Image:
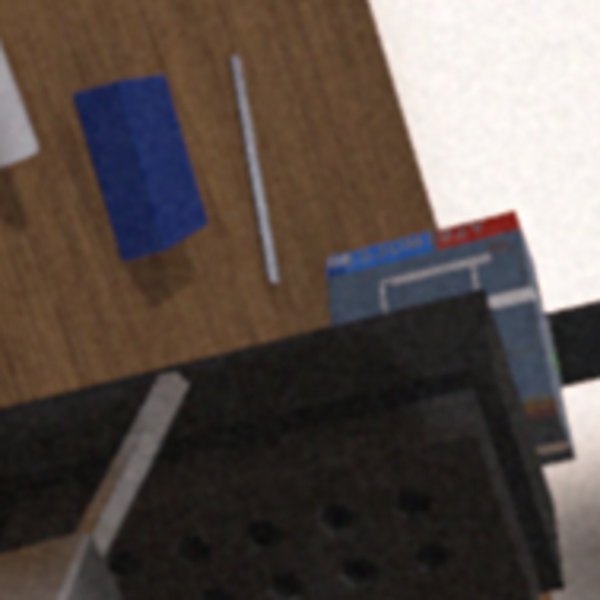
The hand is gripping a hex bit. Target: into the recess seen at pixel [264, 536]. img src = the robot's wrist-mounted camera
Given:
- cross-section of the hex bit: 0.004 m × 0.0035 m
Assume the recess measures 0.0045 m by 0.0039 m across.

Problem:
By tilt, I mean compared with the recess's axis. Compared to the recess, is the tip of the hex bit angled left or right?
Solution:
Right.
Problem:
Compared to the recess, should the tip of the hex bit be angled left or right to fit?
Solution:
Left.
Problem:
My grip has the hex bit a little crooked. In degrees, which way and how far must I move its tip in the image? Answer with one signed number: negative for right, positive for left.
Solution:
7.3°
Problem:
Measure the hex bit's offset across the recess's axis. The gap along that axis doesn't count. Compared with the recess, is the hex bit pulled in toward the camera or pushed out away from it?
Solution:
Pulled in
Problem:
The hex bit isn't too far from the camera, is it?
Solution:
No, it isn't.
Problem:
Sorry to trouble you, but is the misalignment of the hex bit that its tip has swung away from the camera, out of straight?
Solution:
No
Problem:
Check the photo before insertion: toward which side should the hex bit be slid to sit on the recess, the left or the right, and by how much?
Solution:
The right, 14.1 mm
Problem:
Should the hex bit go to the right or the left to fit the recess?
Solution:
It should go to the right.
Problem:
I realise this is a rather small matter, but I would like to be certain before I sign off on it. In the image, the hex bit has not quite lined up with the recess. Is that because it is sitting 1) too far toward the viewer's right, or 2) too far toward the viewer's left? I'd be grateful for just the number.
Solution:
2
